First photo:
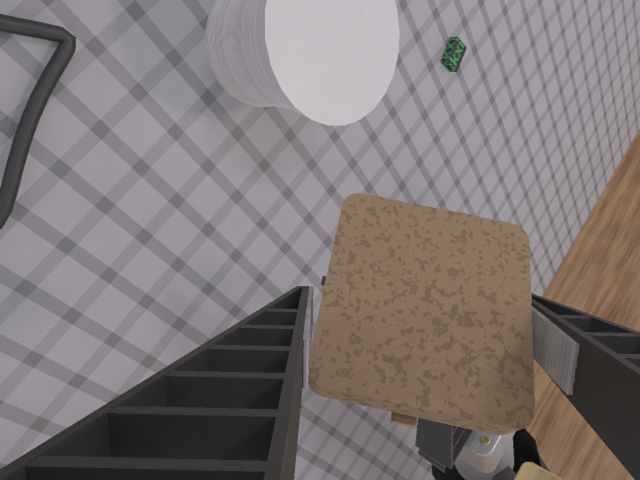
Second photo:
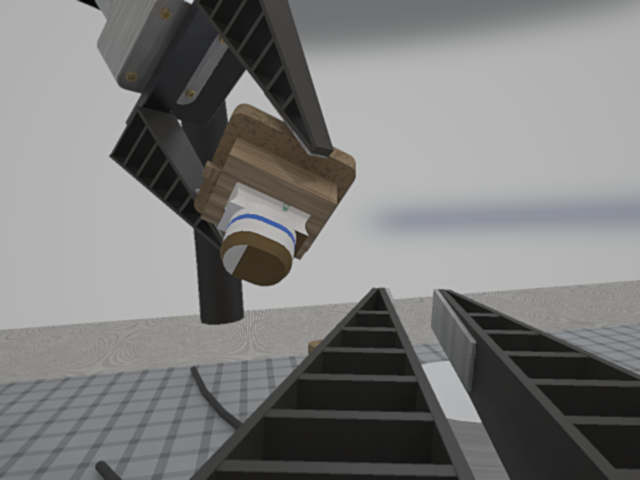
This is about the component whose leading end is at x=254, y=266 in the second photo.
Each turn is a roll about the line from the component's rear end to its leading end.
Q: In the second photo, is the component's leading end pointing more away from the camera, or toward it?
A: toward
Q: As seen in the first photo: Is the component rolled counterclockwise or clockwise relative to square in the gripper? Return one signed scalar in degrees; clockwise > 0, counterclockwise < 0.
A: 10
